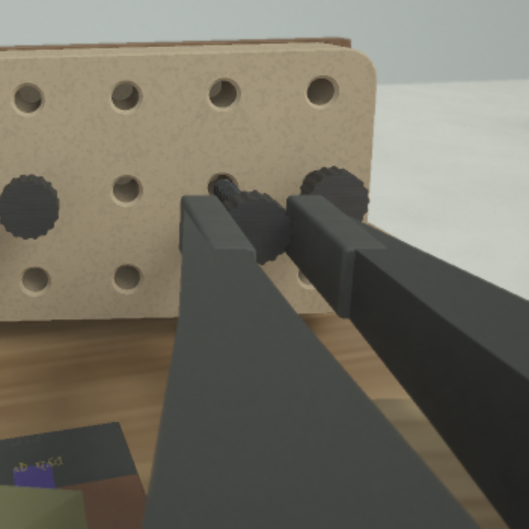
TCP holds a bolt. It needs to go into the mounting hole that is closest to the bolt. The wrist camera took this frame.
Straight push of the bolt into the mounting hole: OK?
Yes. It's lined up and straight, so push it straight in.
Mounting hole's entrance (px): (221, 188)
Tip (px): (224, 190)
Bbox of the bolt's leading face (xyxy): [212, 178, 235, 201]
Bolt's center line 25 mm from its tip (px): (254, 228)
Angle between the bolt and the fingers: 1°
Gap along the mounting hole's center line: 1 mm
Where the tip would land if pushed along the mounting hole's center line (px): (222, 188)
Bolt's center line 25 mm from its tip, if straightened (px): (255, 230)
